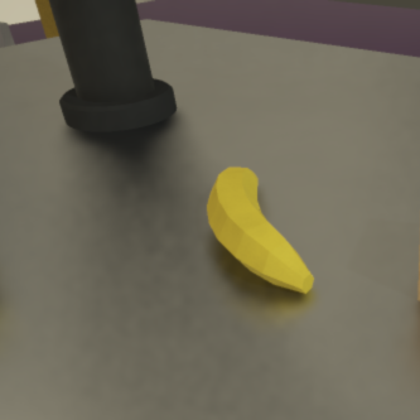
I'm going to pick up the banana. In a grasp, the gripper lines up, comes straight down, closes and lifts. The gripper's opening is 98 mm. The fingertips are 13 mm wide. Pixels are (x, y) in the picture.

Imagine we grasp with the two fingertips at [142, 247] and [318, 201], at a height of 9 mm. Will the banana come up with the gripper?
Yes.
